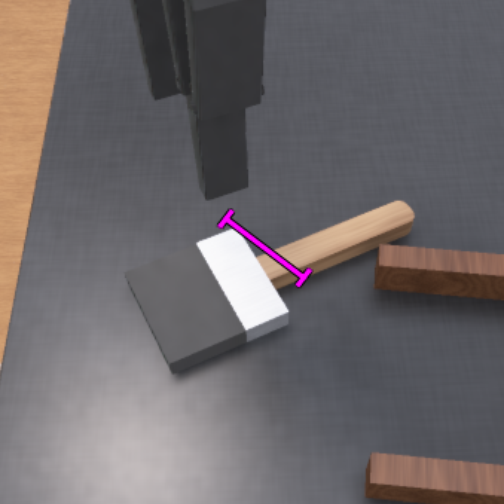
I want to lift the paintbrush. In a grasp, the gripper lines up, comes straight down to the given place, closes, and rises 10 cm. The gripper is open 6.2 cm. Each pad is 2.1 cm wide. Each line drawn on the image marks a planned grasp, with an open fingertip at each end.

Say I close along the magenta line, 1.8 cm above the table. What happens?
The fingers miss it, and close on air.
